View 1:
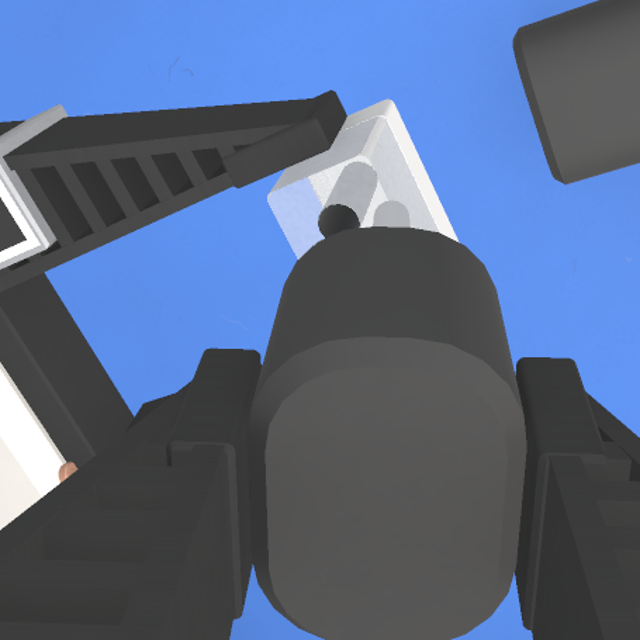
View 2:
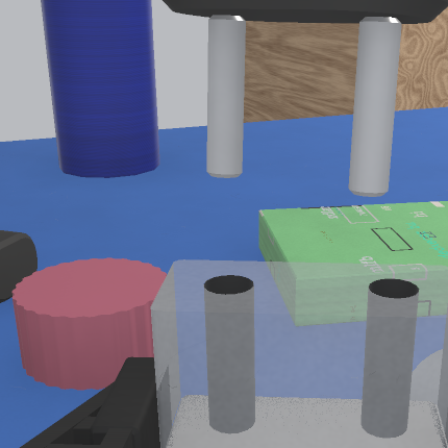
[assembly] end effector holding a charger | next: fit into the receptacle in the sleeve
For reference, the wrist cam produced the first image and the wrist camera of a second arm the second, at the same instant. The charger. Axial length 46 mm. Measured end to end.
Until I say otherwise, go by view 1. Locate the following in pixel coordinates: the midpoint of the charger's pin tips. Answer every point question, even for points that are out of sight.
(389, 286)
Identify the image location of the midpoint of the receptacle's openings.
(368, 283)
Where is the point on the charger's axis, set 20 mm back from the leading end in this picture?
(388, 363)
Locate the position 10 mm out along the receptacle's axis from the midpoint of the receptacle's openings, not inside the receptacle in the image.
(358, 315)
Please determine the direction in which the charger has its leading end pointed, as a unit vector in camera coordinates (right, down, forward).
[0.04, -0.39, 0.92]
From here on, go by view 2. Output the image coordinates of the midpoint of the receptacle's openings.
(311, 286)
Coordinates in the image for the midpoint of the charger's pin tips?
(292, 184)
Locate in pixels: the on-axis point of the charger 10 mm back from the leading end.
(296, 96)
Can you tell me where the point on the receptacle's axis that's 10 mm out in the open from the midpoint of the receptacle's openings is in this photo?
(312, 202)
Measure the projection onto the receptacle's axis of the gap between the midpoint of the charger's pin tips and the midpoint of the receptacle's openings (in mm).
10
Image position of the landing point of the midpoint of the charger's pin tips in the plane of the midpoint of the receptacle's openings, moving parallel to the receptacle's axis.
(291, 267)
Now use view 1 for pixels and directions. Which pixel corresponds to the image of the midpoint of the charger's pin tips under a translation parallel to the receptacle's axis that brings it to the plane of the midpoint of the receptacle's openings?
(399, 253)
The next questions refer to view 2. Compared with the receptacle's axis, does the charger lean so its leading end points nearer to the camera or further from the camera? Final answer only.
nearer
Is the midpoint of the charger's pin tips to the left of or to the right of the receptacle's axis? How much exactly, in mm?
2 mm left
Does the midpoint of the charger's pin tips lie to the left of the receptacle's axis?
yes
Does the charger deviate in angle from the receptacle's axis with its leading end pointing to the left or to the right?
left
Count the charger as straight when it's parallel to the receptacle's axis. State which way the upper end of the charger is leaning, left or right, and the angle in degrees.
Right, 2 degrees
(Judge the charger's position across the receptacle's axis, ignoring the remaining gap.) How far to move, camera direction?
6 mm toward the camera.
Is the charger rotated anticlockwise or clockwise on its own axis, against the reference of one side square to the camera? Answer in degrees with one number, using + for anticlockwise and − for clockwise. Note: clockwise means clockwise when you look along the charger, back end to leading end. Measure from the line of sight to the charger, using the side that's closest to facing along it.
-27
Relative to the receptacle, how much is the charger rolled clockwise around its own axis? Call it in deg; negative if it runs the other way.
+26
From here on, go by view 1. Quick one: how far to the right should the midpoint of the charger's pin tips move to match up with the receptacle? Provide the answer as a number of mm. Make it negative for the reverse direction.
-3
